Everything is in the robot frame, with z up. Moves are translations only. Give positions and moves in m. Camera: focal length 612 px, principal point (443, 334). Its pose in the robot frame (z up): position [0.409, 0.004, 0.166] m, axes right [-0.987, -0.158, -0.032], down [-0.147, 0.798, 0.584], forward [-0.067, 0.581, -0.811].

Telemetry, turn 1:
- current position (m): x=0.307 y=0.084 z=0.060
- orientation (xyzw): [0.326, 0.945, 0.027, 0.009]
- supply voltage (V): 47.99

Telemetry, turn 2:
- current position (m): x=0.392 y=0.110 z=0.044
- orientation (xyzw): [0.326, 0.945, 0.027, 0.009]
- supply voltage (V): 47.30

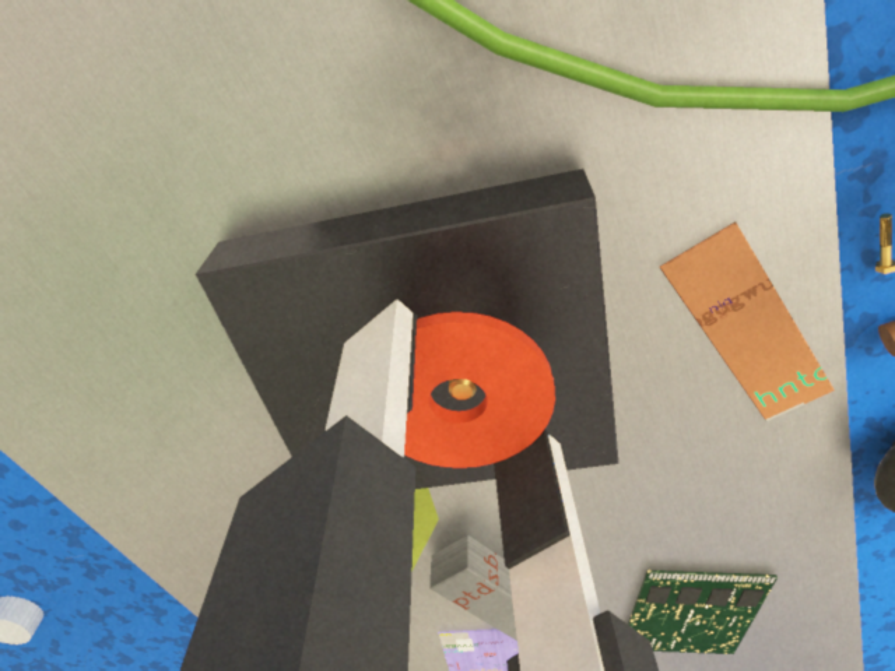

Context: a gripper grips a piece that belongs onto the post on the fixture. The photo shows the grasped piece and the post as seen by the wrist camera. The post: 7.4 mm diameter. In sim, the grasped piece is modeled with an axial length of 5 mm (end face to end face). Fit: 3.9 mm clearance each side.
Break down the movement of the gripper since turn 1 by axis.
x=0.085 y=0.026 z=-0.016

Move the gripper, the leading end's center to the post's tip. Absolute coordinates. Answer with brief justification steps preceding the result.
Now at x=0.392 y=0.110 z=0.044
Move by x=-0.001 y=0.002 z=-0.002
x: 0.392 - 0.001 = 0.391
y: 0.110 + 0.002 = 0.112
z: 0.044 - 0.002 = 0.042
=> x=0.391 y=0.112 z=0.042
